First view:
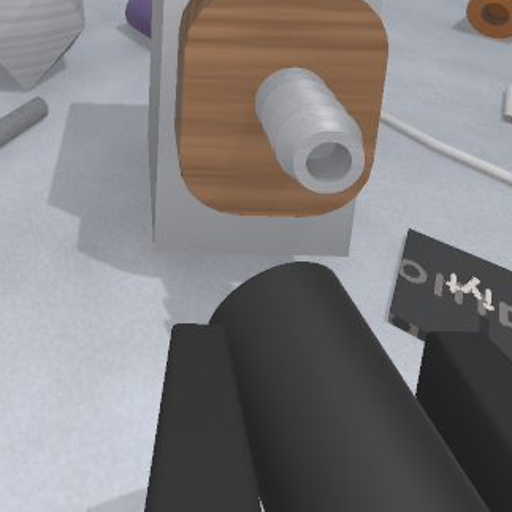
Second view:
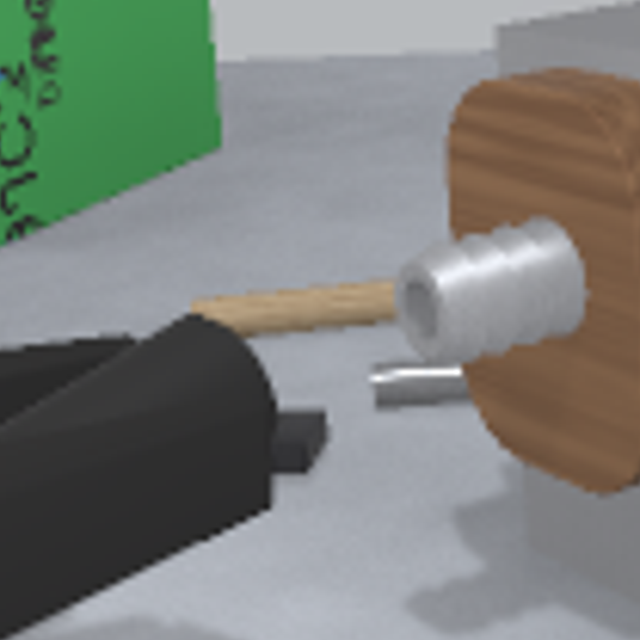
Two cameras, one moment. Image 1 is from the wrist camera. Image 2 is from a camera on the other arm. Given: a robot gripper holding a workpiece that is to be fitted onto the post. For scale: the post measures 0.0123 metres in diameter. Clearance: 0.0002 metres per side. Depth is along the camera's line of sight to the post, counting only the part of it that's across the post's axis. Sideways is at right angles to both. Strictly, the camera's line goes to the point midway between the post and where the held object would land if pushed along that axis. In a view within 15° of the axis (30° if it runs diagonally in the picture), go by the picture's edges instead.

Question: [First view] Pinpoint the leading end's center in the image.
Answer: [272, 312]
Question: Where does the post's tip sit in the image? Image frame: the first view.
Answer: [329, 162]
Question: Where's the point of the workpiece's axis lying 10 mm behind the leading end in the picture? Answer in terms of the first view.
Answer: [331, 432]
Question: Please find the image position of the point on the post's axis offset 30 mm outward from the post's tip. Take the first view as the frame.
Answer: [485, 417]
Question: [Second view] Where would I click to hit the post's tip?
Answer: [420, 310]
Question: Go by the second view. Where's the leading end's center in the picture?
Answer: [221, 384]
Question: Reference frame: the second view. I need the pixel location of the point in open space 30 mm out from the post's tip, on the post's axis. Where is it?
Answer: [140, 383]
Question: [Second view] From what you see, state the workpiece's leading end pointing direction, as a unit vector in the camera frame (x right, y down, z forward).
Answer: [0.60, -0.35, 0.72]
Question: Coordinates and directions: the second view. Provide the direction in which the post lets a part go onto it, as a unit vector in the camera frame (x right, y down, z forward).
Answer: [0.81, -0.16, 0.56]
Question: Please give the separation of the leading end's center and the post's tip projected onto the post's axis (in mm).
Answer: 16.3
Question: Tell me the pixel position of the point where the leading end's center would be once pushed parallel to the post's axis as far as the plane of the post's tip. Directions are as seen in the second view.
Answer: [363, 346]
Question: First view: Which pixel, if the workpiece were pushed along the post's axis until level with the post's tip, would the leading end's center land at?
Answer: [239, 201]
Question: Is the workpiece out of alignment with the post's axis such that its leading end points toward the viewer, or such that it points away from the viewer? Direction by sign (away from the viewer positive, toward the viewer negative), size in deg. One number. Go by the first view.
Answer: -16
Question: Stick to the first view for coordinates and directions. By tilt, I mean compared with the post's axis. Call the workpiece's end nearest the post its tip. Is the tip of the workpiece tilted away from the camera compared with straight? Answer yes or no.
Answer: no
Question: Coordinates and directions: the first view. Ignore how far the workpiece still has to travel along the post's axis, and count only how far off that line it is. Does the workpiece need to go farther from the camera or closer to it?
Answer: Closer to the camera, by 0.7 mm.
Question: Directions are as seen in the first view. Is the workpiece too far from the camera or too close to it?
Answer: Too far from the camera, by 0.7 mm.
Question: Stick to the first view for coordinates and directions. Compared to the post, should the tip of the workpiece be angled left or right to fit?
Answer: Right.
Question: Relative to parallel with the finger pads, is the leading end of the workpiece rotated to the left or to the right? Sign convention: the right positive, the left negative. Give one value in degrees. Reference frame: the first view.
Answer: -16
